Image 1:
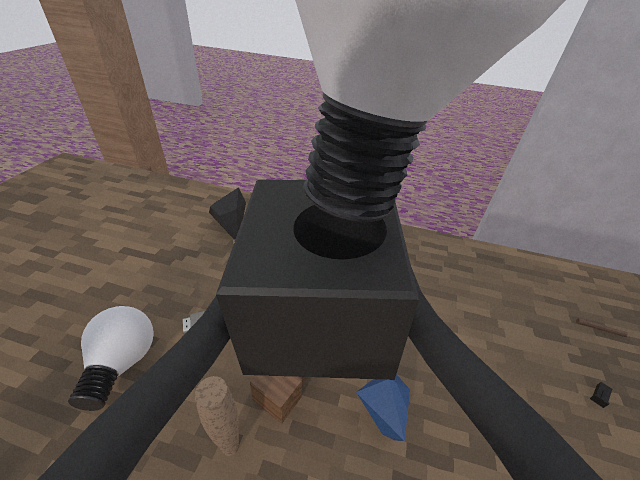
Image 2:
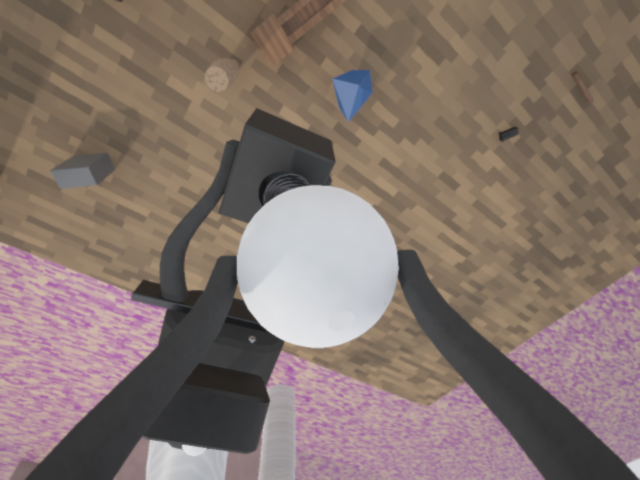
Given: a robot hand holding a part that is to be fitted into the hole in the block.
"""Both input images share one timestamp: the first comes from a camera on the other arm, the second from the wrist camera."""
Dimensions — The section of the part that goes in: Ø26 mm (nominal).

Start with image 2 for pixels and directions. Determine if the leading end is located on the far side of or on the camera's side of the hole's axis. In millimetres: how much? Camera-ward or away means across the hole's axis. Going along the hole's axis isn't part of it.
3.2 mm to the camera's side

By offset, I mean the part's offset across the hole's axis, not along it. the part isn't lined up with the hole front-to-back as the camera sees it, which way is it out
forward, toward the camera

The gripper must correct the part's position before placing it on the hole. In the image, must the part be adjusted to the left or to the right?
To the left

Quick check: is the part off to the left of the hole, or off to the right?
It's off to the right.

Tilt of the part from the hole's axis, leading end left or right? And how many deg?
13° left

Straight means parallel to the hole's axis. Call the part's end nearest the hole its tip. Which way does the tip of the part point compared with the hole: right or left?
Left
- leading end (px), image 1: (347, 198)
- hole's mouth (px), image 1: (339, 226)
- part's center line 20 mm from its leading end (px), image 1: (368, 126)
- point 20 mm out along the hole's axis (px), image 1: (342, 162)
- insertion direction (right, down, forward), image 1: [0.01, 0.75, 0.66]
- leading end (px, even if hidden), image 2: (288, 196)
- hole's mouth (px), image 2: (283, 195)
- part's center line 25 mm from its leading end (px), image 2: (298, 219)
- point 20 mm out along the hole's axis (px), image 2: (280, 212)
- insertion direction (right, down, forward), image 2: [-0.03, -0.54, 0.84]
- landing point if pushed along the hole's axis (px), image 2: (289, 190)
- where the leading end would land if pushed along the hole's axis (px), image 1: (346, 218)

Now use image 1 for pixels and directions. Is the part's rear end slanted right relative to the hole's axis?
yes

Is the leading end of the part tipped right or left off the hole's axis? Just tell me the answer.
left
